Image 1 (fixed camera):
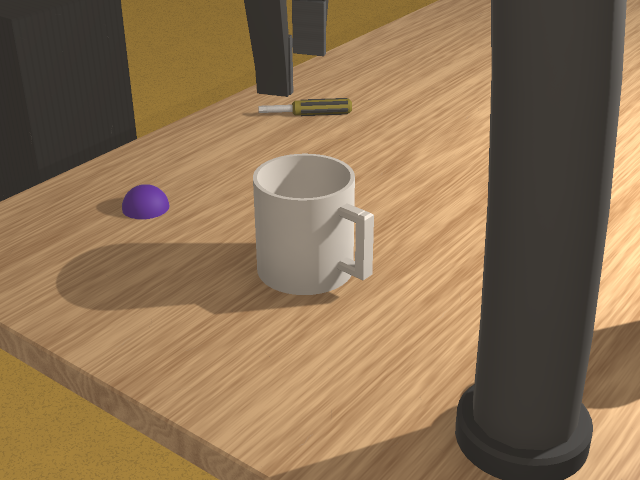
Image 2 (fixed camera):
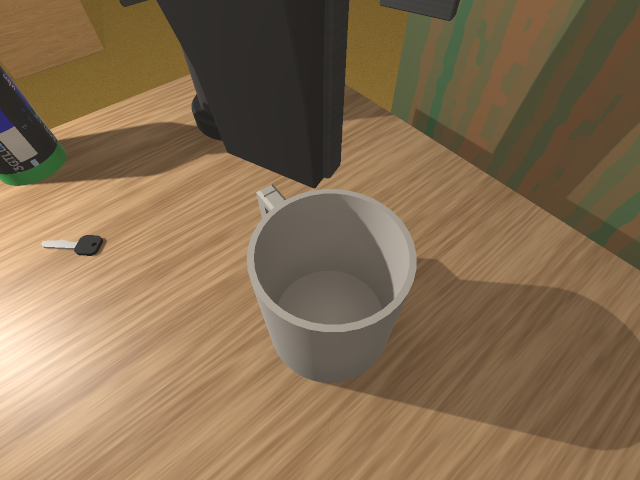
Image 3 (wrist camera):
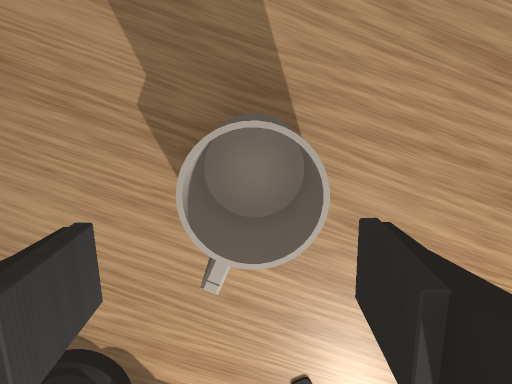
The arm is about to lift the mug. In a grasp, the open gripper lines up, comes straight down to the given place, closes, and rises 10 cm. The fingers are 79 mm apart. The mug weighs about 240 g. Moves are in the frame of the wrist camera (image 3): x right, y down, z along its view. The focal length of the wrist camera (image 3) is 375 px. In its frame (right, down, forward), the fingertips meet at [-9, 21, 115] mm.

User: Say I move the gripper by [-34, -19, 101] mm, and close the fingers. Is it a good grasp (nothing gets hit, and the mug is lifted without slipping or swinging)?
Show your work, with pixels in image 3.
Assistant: Open fingertips: [112, 197] and [249, 194]
Their height above the table: 81 mm
Way in: clear.
The fingers overlap it by 10 mm from their tips.
Width at the pads: 5 mm
Once gripped, the pads press on it about 10° from head-on.
Weight: about 240 g
Center of mass: [250, 186], 38 mm horizontally from the middle of where it's gripped
The pads can hold that.
Answer: Yes
